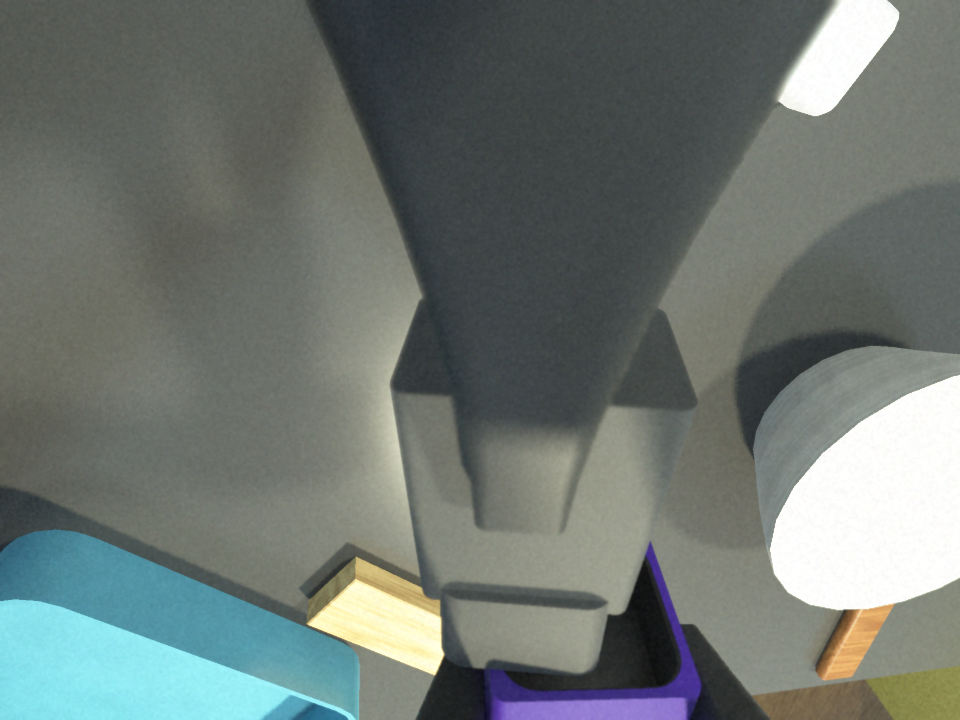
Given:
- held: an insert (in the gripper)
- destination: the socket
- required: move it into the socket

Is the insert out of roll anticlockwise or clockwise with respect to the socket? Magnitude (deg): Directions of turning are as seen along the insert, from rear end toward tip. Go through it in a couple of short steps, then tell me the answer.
Across its tip, its midline runs from (451, 599) to (589, 610)
Matched to the socket, that would run from (451, 606) to (588, 603)
So it's rolled about 7° clockwise
Answer: Clockwise, 7°
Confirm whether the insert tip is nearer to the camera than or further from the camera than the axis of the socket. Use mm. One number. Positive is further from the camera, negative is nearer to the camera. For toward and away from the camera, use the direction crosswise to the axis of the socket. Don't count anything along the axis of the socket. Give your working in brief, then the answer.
Tip at (520, 605), socket at (580, 606)
Gap along the axis ≈ 1.1 mm
Pushed straight in, it lands at (519, 609)
Its miss has a component of 14.5 px nearer to the camera
Scale that way ≈ 4.74 px/mm
Offset = 14.5 / 4.74 = 3.1 mm
Answer: -3.1
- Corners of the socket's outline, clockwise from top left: (493, 543), (639, 541), (687, 683), (504, 688)
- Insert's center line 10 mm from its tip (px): (523, 568)
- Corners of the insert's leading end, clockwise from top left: (459, 545), (585, 555), (595, 678), (442, 664)
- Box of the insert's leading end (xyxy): [442, 545, 595, 678]
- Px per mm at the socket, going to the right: 5.7
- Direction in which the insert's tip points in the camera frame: [-0.02, 0.84, 0.54]
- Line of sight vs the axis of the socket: 38°
